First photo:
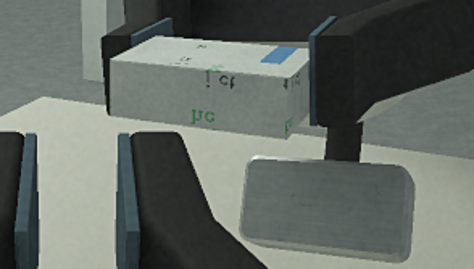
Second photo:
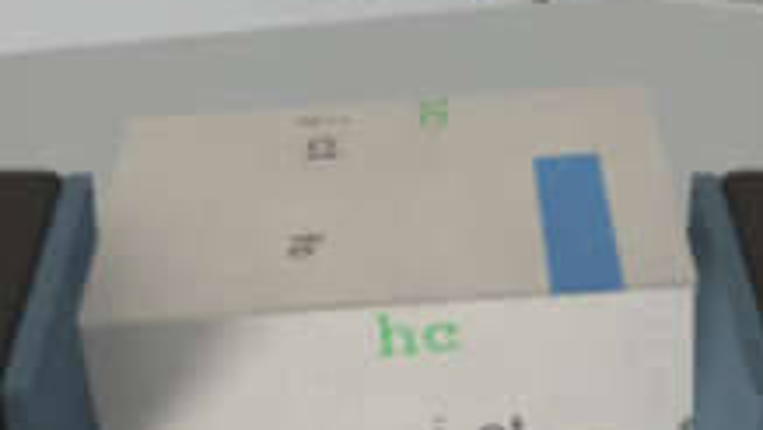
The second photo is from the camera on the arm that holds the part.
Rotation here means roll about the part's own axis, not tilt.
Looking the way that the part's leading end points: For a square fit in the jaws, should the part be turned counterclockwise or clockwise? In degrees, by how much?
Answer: Clockwise, 5 deg
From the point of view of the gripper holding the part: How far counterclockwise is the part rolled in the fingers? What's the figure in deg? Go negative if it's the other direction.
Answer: 5
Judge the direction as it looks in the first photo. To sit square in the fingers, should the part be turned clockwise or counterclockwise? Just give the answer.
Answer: Counterclockwise
